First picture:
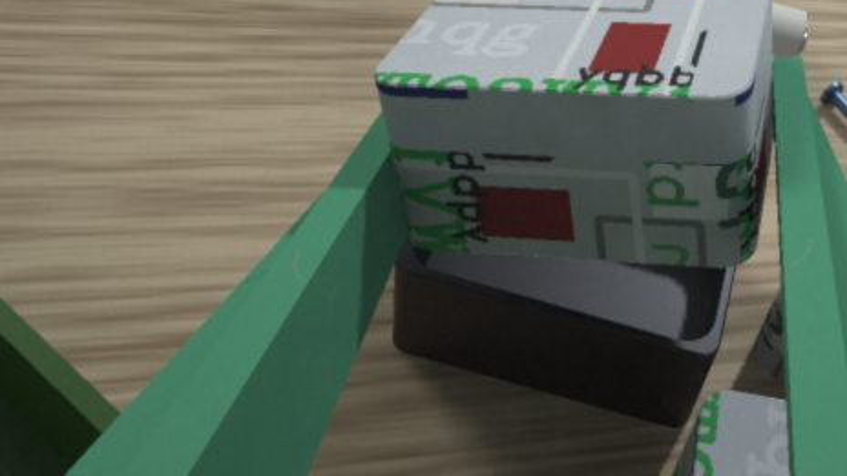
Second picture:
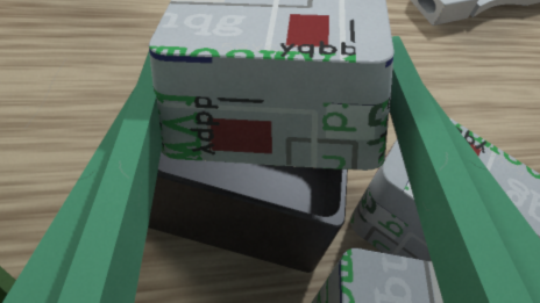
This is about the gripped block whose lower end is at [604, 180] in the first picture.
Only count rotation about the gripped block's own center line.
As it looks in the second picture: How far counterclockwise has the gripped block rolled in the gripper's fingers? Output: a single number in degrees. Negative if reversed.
-7

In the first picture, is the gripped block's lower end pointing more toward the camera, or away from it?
Away

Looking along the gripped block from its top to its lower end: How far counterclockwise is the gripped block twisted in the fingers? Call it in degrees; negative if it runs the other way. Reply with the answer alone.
-7

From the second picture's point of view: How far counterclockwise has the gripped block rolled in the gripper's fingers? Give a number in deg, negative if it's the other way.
-7
